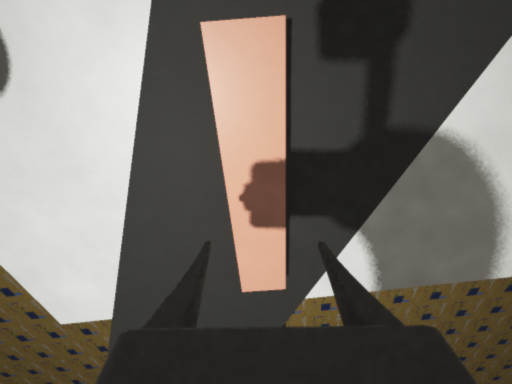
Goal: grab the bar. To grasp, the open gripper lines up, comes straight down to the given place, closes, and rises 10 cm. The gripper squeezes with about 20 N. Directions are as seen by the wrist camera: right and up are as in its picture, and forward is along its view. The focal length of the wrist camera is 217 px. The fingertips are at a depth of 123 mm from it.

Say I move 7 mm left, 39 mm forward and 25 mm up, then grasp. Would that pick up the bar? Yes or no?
No

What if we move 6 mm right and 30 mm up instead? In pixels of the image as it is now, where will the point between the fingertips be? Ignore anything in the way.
[276, 191]

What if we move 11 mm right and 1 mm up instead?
[283, 242]

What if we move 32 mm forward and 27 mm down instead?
[263, 271]

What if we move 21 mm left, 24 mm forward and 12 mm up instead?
[233, 217]
